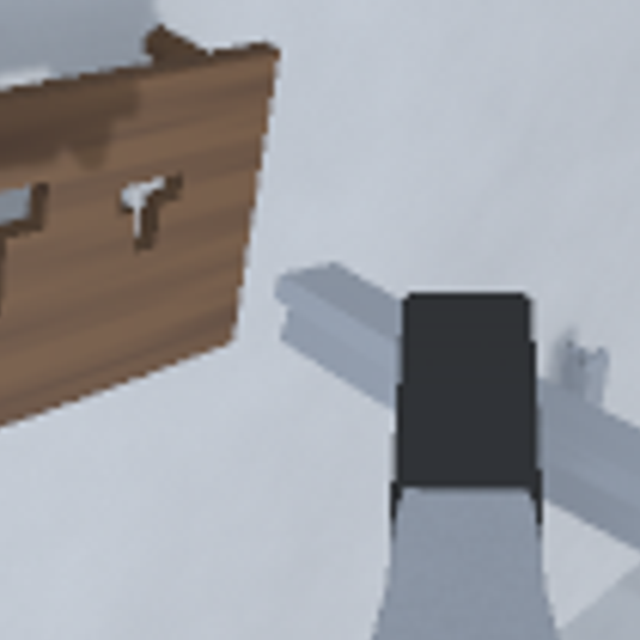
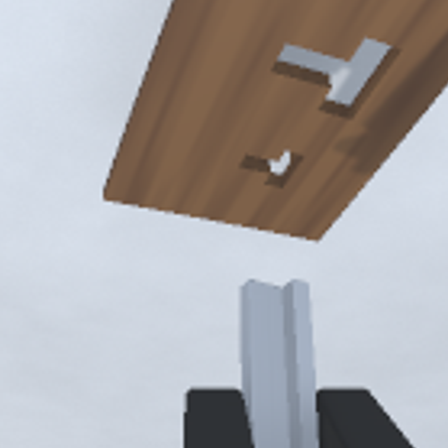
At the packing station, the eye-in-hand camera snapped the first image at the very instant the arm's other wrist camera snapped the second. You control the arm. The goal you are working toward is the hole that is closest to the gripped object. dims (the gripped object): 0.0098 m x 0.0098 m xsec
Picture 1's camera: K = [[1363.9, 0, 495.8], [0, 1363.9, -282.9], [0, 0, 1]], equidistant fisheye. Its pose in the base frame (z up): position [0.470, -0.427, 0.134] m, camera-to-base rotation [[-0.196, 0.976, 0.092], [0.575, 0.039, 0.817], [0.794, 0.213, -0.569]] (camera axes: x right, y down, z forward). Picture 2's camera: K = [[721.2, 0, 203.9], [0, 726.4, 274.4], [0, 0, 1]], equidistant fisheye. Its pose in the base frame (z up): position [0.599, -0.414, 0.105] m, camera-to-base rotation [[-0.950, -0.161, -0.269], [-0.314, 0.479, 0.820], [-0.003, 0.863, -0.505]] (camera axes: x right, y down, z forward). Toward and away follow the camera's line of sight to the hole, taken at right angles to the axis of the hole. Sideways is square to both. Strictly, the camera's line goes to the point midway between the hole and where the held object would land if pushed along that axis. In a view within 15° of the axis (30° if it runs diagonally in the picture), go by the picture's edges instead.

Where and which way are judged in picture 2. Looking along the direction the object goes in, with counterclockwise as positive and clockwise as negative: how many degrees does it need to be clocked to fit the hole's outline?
7.6°
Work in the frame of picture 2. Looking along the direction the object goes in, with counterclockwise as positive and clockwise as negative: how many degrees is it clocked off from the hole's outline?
-7.6°
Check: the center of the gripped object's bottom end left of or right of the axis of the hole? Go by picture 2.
Left
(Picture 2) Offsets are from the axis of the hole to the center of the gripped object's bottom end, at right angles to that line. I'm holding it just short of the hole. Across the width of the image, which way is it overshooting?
To the left.
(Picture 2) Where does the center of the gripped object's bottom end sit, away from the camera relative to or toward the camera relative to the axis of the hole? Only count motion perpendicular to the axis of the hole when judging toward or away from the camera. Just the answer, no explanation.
Away
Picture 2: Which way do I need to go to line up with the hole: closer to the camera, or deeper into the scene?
Closer to the camera.
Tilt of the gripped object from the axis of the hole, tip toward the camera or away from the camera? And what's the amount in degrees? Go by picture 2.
0.0 deg
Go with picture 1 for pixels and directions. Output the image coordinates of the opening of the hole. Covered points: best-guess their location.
(148, 216)
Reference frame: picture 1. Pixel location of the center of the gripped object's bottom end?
(295, 301)
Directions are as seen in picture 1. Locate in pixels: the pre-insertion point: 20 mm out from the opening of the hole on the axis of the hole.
(256, 288)
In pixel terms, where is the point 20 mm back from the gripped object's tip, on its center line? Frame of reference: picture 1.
(425, 379)
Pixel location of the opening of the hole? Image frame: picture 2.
(268, 166)
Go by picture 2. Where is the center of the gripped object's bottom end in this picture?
(268, 287)
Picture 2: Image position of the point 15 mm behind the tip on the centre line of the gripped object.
(272, 369)
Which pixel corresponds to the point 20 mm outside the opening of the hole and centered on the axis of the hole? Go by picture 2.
(273, 258)
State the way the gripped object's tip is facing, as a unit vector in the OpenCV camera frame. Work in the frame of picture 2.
[0.00, -0.86, 0.51]
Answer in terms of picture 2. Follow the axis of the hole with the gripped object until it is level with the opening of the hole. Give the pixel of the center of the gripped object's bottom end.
(263, 173)
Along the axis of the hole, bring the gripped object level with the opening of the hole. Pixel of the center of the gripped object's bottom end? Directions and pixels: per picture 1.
(160, 213)
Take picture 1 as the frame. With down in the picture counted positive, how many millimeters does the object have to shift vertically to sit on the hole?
1.2 mm
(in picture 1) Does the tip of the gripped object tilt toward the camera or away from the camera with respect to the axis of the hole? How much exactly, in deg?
0.0 deg
